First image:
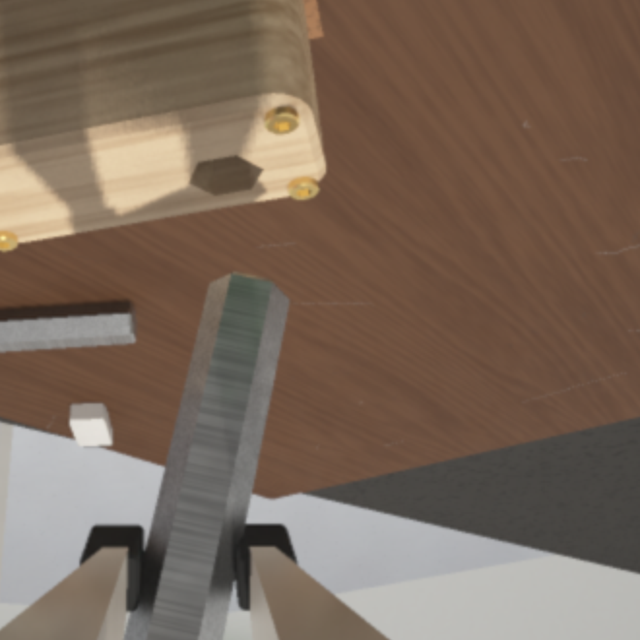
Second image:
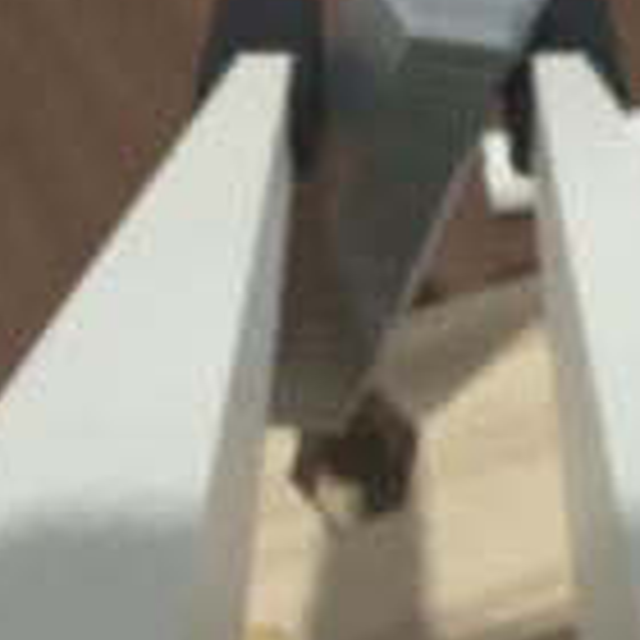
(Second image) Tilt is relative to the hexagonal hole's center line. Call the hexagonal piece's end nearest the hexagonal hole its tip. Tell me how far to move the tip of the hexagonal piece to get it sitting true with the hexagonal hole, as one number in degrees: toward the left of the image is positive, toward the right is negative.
-16°
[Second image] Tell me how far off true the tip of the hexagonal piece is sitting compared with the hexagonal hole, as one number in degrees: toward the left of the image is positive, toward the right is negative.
16°
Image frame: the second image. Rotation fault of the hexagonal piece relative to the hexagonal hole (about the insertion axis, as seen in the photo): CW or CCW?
CW
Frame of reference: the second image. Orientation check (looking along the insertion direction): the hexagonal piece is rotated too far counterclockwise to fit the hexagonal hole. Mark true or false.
False
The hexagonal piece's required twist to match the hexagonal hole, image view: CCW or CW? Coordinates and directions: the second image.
CCW
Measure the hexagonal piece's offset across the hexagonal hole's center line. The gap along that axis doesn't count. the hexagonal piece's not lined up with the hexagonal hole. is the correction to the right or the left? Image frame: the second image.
to the right
